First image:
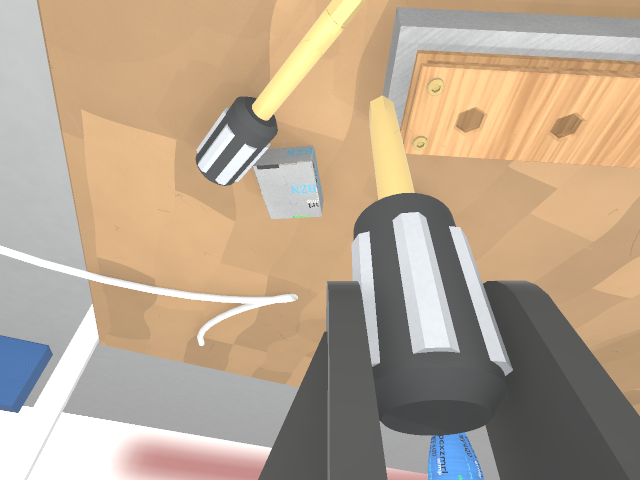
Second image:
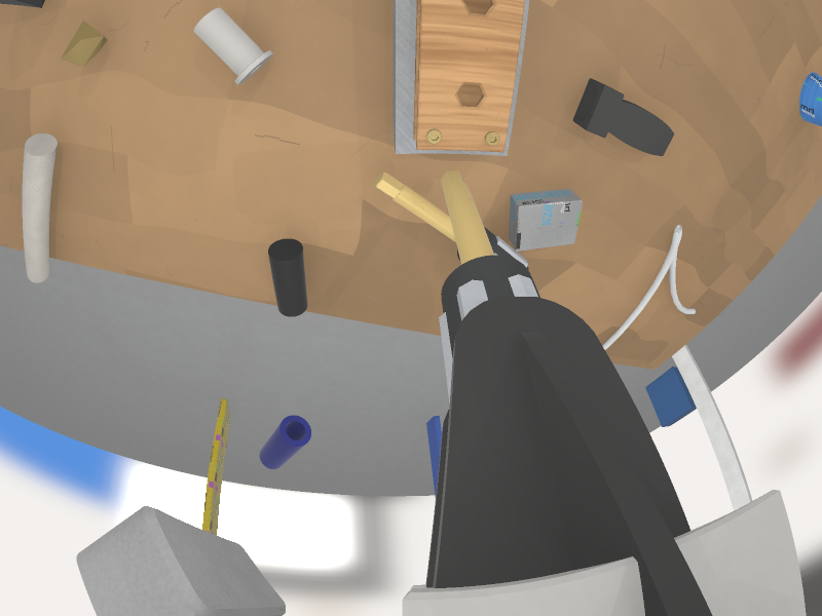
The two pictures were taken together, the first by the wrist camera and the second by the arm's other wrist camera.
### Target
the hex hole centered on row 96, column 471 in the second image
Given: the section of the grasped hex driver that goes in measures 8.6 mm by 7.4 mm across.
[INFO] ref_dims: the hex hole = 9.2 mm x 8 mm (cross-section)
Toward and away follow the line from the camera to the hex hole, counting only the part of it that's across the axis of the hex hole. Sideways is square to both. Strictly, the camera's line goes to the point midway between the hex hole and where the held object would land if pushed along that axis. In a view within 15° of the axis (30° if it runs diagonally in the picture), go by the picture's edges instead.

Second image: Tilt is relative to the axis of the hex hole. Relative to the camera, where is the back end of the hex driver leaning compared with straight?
Toward the camera

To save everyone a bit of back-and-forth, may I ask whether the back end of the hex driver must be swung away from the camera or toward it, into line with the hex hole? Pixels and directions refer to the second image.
Away

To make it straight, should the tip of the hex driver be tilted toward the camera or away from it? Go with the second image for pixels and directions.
The tip should be tilted 3.0° toward the camera.

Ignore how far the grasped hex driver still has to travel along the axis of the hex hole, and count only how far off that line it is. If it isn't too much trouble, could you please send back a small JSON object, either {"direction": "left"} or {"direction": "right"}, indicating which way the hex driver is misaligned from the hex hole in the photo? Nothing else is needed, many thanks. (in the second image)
{"direction": "left"}

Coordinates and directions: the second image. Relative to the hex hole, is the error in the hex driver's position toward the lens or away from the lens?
Away from the lens

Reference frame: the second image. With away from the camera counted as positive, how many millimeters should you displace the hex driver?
-23.2 mm
